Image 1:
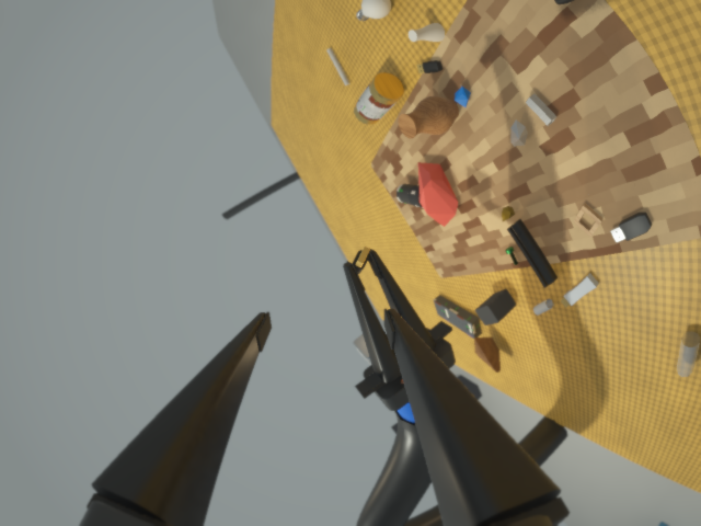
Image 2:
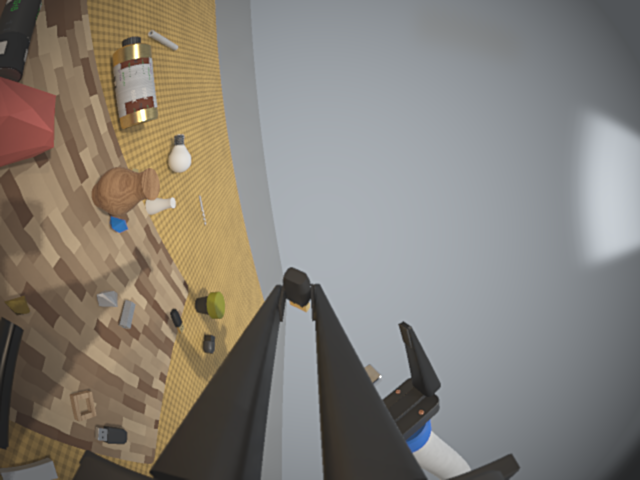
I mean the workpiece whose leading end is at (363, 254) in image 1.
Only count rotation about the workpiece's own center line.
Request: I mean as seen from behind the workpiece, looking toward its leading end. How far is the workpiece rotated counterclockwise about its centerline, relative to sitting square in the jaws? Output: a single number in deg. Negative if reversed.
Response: -29
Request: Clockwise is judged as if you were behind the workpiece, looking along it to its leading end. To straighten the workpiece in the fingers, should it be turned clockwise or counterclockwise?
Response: Counterclockwise
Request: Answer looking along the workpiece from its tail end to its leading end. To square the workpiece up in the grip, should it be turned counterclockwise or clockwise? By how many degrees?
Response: Counterclockwise, 29 degrees
